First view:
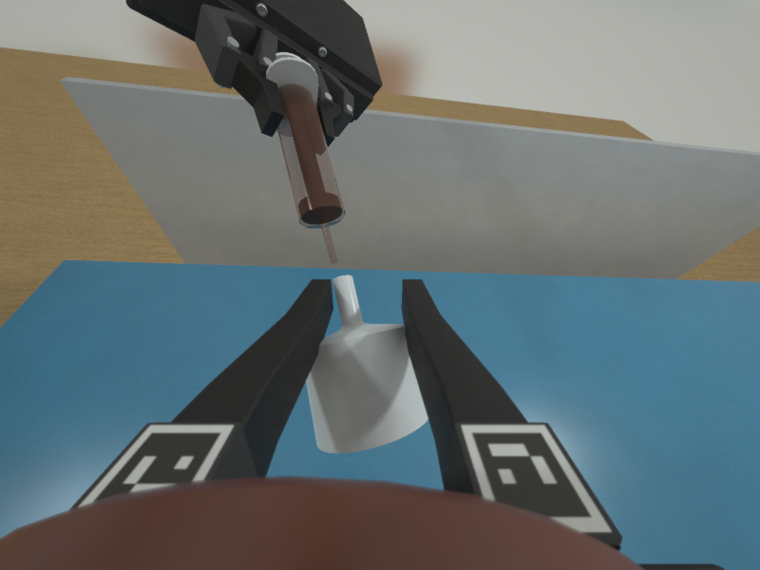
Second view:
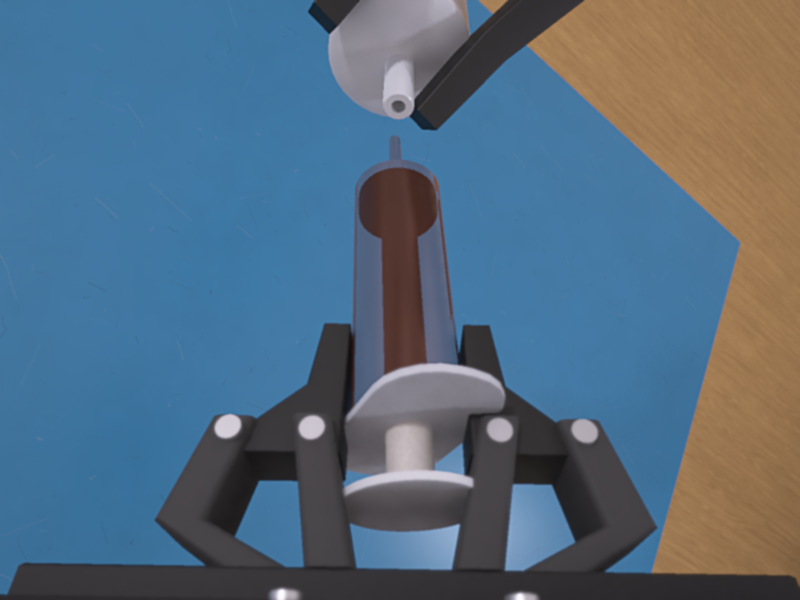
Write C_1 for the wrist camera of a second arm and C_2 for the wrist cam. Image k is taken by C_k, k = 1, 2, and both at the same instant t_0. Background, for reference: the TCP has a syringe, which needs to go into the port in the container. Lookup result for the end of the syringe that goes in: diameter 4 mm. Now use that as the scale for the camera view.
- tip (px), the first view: (334, 262)
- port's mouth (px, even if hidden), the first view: (342, 278)
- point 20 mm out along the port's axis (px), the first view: (333, 238)
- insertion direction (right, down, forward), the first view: [0.24, 0.95, -0.20]
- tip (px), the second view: (394, 139)
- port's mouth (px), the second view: (398, 106)
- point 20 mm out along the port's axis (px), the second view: (397, 149)
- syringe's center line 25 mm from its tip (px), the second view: (397, 197)
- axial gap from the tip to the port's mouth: 9.6 mm
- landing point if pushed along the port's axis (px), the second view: (395, 120)
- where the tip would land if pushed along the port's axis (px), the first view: (338, 281)
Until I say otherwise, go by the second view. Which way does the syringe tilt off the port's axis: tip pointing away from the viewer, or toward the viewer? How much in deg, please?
0°
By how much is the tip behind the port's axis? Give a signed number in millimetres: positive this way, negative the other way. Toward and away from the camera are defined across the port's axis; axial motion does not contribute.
4.7
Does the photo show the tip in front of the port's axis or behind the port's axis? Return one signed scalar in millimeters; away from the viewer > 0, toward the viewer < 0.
4.7
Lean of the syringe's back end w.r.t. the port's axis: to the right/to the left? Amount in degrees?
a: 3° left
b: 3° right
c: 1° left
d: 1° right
b
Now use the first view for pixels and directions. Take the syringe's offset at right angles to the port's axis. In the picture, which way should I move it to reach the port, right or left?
right
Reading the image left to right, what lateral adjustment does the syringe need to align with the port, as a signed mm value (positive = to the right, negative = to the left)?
+2.1 mm
